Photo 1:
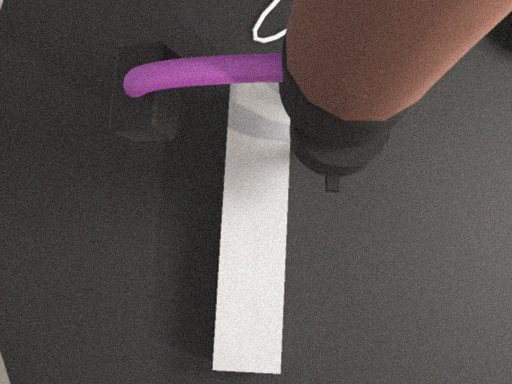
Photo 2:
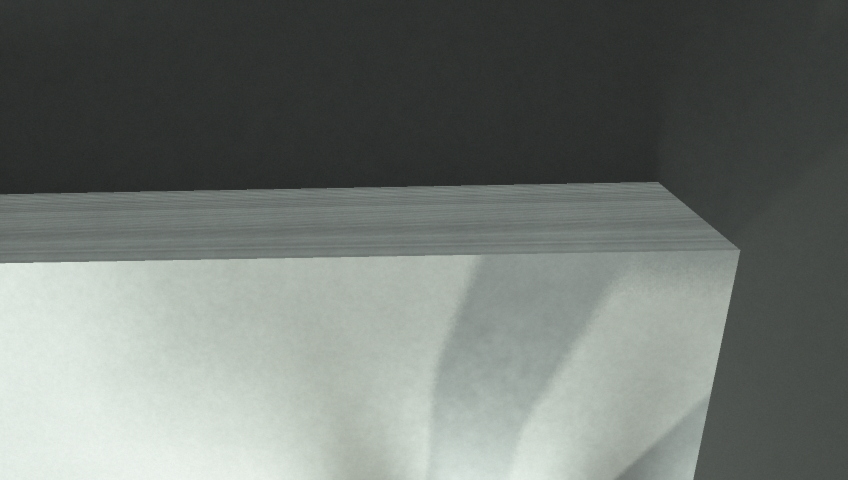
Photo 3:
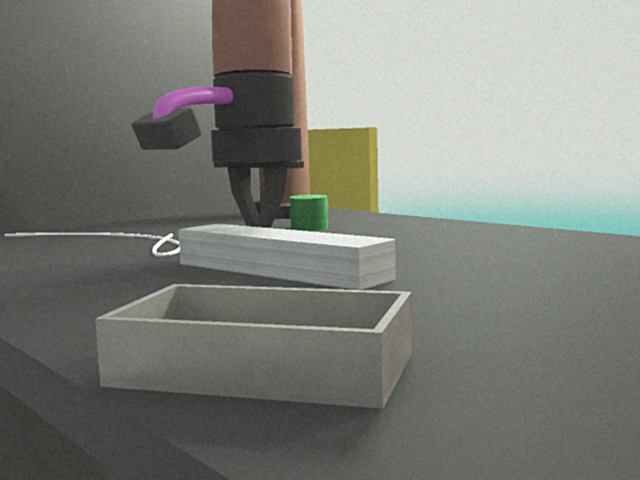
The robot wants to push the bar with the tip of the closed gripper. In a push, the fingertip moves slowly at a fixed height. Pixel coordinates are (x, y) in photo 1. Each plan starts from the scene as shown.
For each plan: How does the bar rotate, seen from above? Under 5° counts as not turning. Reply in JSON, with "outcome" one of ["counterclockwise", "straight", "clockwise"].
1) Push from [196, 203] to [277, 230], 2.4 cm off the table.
{"outcome": "straight"}
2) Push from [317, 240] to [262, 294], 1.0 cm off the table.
{"outcome": "clockwise"}
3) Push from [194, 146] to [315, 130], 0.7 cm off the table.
{"outcome": "clockwise"}
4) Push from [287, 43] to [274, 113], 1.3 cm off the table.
{"outcome": "straight"}
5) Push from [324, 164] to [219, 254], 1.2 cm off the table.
{"outcome": "straight"}
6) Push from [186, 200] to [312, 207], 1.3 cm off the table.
{"outcome": "clockwise"}
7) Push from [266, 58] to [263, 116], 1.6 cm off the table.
{"outcome": "straight"}
